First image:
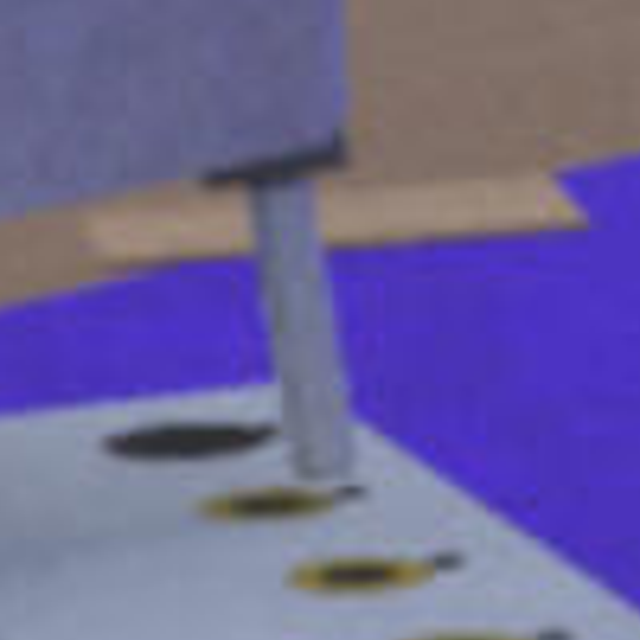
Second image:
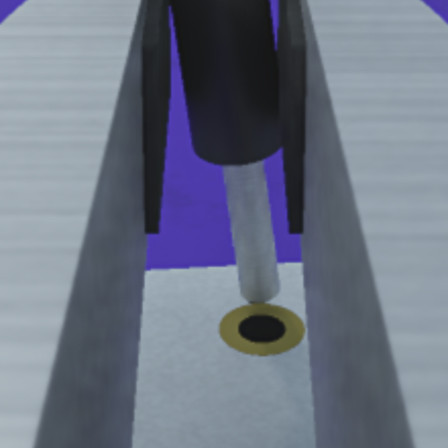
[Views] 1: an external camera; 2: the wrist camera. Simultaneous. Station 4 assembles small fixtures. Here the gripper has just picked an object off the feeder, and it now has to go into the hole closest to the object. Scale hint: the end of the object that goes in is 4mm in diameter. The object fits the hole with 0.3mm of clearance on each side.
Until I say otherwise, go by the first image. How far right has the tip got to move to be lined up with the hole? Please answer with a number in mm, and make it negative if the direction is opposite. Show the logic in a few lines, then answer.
Tip at [326, 475], hole at [267, 505]
Gap along the axis ≈ 1.4 mm
Pushed straight in, it lands at [328, 499]
Its miss has a component of 61.6 px right
Scale that way ≈ 17.06 px/mm
Offset = 61.6 / 17.06 = 3.6 mm
Answer: -3.6
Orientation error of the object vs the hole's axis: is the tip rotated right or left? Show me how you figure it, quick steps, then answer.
Tip at [326, 475]
10 mm back along its center line: [298, 309]
If it were straight, that would be at [312, 310]
The difference has a component of 13.7 px left
At about 17.07 px/mm, that's 13.7 / 17.07 = 0.8 mm
Its top leans asin(0.8 / 10) = 5° that way, so its tip points right
Answer: Right
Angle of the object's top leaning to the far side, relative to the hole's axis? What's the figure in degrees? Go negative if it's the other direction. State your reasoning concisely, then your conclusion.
If it were straight, the object would be seen about 76° from end-on
It's seen about 83° from end-on
Its top leans 83 - 76 = 7° to the far side, so its tip points to the near side
Answer: 7
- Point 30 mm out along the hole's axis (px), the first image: [223, 8]
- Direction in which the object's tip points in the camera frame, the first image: [0.16, 0.99, -0.07]
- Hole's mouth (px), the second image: [261, 329]
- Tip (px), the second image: [261, 294]
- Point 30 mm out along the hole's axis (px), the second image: [264, 47]
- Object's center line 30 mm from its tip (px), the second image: [223, 27]
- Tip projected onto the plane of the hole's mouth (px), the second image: [260, 306]
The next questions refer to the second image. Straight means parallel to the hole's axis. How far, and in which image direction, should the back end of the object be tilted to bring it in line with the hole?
7° to the right
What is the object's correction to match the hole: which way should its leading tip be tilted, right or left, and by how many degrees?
Left, 7 degrees
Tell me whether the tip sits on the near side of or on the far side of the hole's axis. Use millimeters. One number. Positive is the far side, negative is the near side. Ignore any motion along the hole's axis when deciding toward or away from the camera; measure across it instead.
3.7
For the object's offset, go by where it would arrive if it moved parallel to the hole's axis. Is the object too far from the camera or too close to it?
Too far from the camera, by 3.7 mm.
